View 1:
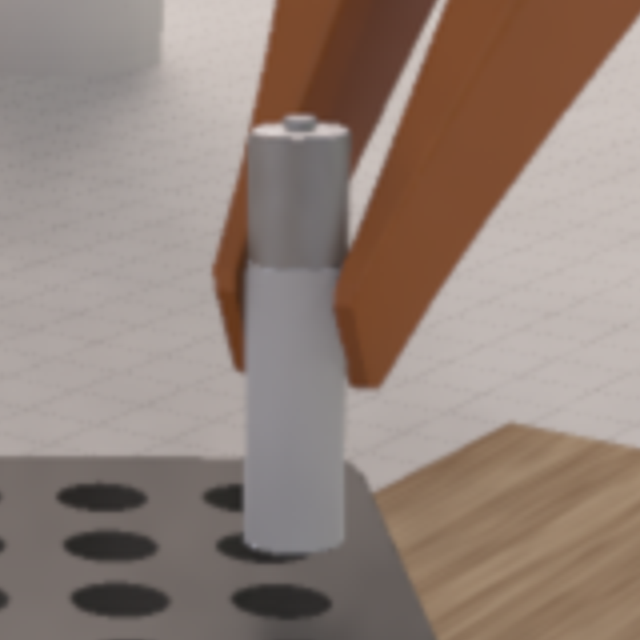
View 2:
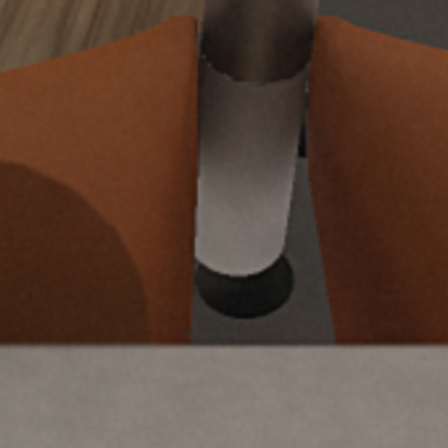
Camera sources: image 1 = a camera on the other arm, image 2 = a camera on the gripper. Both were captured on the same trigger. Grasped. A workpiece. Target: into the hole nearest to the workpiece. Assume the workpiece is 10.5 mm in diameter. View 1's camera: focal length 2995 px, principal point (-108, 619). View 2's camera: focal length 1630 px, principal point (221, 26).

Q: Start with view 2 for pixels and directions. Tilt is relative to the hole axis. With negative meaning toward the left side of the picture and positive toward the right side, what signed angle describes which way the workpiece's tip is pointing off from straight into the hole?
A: -3°
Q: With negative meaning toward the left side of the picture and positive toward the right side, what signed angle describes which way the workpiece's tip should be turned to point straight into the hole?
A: +3°
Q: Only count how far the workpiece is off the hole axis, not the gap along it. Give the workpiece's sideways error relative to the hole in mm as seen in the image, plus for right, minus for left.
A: -1.0 mm
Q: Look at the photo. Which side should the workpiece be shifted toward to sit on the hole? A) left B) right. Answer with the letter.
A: B
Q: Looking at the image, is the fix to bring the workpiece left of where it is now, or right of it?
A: The fix is to bring it right.
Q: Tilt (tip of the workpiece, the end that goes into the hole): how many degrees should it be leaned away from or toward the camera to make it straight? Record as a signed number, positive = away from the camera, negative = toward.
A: -3°
